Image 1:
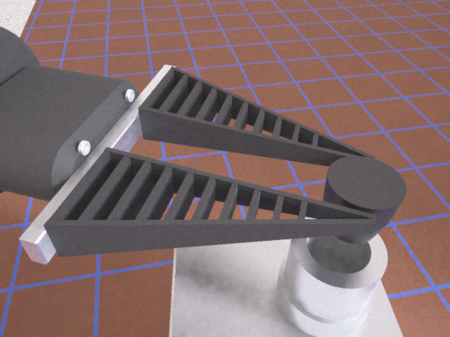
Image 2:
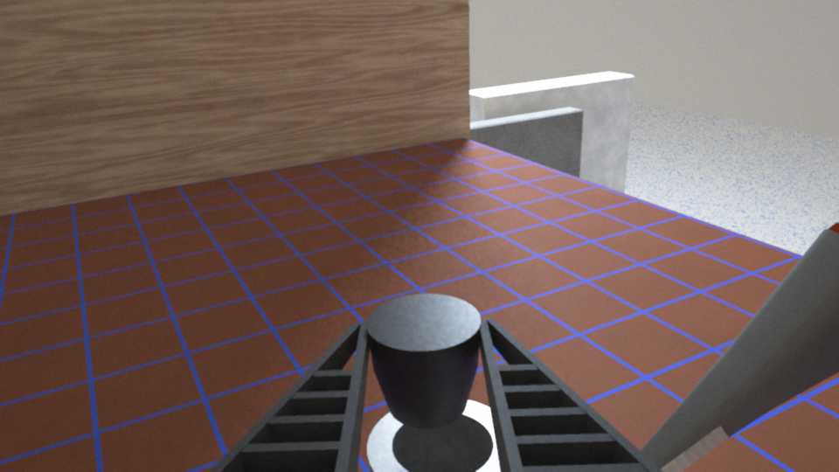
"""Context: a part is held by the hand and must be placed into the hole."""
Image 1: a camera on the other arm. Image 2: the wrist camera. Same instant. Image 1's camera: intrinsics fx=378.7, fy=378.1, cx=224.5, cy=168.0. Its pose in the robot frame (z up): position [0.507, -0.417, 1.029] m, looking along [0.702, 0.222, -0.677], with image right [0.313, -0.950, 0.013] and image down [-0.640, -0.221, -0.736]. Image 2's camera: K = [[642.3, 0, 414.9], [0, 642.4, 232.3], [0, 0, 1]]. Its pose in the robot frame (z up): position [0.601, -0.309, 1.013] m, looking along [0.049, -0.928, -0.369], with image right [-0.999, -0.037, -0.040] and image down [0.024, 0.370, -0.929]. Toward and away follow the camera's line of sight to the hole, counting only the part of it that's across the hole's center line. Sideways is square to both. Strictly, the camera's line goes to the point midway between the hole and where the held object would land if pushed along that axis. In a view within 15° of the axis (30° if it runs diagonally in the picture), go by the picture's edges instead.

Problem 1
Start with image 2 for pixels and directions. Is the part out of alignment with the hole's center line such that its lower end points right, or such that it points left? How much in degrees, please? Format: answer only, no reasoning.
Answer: right, 1°
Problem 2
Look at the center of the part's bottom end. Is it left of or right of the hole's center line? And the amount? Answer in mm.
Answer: left, 3 mm
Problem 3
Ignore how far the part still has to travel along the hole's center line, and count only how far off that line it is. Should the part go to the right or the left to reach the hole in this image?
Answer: The right
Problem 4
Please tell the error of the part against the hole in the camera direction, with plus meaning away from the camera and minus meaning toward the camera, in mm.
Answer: +2 mm
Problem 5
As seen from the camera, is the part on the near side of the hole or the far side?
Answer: far
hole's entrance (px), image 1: [338, 246]
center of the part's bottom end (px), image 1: [350, 223]
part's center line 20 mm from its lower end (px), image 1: [364, 185]
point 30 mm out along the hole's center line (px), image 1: [358, 191]
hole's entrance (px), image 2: [442, 443]
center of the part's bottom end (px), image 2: [427, 403]
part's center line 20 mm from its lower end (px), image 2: [423, 329]
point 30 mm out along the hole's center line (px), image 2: [439, 333]
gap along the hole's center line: 10 mm
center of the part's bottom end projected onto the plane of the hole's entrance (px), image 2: [429, 438]
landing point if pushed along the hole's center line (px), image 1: [344, 240]
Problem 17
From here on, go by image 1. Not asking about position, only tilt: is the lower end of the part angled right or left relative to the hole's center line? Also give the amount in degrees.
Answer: 0°
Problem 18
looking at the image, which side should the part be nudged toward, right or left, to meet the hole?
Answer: left
